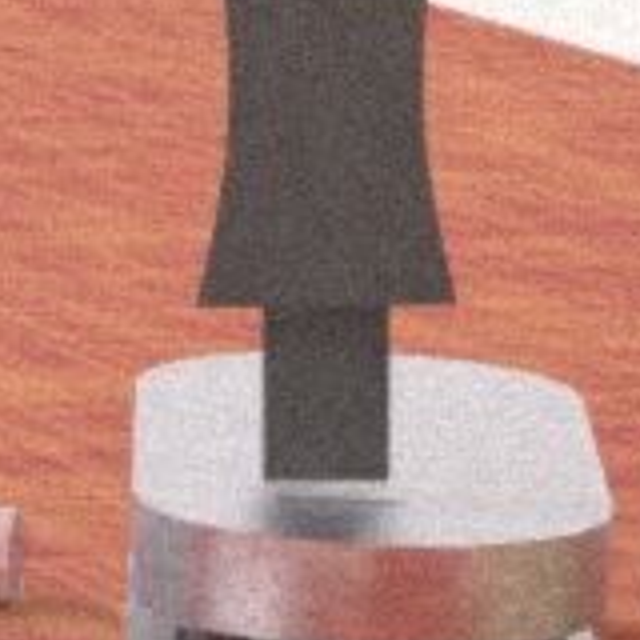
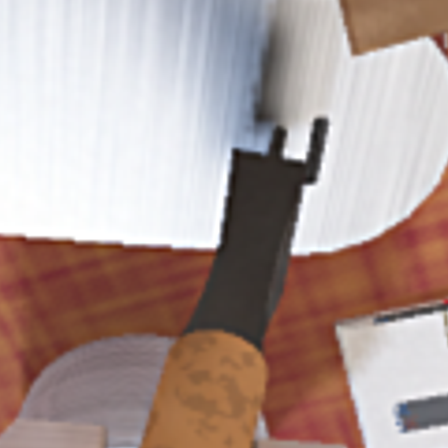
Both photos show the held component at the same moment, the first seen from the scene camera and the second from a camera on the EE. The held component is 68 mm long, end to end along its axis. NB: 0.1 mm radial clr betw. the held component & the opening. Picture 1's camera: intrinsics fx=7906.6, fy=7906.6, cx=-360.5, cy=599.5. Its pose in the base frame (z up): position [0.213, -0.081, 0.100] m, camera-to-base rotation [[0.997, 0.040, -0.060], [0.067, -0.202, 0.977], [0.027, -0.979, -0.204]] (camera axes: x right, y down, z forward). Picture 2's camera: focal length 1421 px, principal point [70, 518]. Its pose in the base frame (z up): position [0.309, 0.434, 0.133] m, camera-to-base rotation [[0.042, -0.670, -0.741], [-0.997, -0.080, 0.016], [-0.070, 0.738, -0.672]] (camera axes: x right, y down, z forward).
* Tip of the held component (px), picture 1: [325, 482]
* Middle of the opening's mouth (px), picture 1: [340, 501]
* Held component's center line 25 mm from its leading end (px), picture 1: [325, 91]
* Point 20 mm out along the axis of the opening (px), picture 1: [355, 189]
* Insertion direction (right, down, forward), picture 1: [-0.03, 0.98, 0.20]
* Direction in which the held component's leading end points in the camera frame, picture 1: [0.00, 1.00, 0.03]
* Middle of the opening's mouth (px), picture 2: [315, 151]
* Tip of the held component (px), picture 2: [275, 158]
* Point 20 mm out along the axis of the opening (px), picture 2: [325, 271]
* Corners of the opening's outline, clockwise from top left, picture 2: [313, 115], [331, 117], [317, 186], [300, 184]
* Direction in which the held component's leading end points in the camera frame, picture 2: [0.24, -0.74, 0.63]
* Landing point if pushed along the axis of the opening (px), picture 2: [275, 156]
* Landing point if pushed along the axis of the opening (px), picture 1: [325, 488]

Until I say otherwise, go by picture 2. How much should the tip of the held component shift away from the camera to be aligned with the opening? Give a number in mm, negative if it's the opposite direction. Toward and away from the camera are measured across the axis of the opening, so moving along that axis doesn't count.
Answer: 0.0

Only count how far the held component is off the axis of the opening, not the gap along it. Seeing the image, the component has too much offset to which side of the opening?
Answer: The left

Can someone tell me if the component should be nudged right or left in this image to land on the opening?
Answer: It should be nudged right.

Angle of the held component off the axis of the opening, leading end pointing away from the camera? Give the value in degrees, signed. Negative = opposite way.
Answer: 0

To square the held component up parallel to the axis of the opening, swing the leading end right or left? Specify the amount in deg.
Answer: Left, 10 deg

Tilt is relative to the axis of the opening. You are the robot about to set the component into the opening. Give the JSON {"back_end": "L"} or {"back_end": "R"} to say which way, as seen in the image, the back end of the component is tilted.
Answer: {"back_end": "L"}
